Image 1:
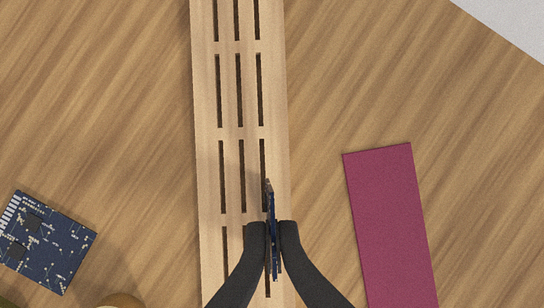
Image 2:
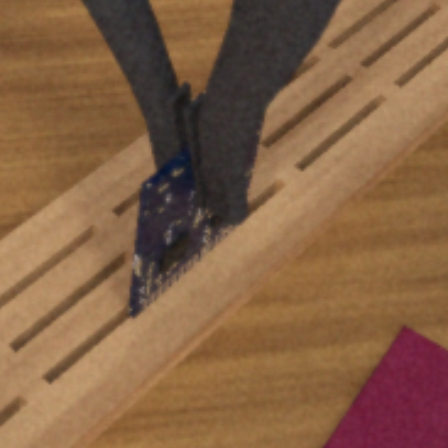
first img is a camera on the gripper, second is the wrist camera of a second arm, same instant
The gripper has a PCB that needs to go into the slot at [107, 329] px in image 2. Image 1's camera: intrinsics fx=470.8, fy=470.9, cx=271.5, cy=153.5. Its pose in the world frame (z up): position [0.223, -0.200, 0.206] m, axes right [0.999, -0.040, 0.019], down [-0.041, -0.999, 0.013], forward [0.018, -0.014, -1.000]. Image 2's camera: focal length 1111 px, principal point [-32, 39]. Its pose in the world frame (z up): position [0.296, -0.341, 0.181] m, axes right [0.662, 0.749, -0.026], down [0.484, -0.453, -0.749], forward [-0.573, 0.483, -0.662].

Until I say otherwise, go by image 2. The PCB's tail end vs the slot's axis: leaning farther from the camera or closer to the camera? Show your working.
Leading end at [186, 267]
10 mm back along its center line: [191, 237]
If it were straight, that would be at [192, 234]
The difference has a component of 2.9 px closer to the camera
At about 4.27 px/mm, that's 2.9 / 4.27 = 0.7 mm
Its tail end leans asin(0.7 / 10) = 4° that way, so its leading end points farther from the camera
Answer: closer
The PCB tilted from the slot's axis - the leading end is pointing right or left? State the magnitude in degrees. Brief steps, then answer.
Leading end at [186, 267]
10 mm back along its center line: [191, 237]
If it were straight, that would be at [192, 234]
The difference has a component of 0.3 px left
At about 5.59 px/mm, that's 0.3 / 5.59 = 0.1 mm
Its tail end leans asin(0.1 / 10) = 1° that way, so its leading end points right
Answer: right, 1 degree
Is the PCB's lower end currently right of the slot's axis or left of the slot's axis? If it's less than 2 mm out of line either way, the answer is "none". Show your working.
Leading end at [186, 267], slot at [107, 329]
Gap along the axis ≈ 1.6 mm
Pushed straight in, it lands at [185, 272]
Its miss has a component of 70.0 px right
Scale that way ≈ 5.47 px/mm
Offset = 70.0 / 5.47 = 12.8 mm
Answer: right
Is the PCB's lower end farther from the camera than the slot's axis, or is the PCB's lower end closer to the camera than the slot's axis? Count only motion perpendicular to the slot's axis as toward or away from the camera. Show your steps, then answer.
Image 2: leading end at [186, 267], slot at [107, 329]
Image 1: leading end at [268, 214], slot at [266, 261]
Let g be the gap along the axis, d the offset away from image 2's camera, and s the offset to the right in image 2
s ≈ 12.8 mm
In image 2 it looks 13.2 mm out along the axis: 0.56 g + 0.83 d - 0.04 s = 13.2
In image 1 it looks -19.2 mm out along the axis: 0.23 g - 0.79 d - 0.57 s = -19.2
Solving: g = 1.5 mm, d = 15.5 mm
Answer: farther
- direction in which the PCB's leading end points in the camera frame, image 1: [-0.06, -0.07, 1.00]
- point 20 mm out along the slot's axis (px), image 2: [113, 261]
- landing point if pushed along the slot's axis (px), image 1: [268, 213]
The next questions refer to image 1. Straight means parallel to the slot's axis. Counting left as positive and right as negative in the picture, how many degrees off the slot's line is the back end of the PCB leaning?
-2°
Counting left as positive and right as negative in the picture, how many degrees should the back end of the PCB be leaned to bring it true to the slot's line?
2°
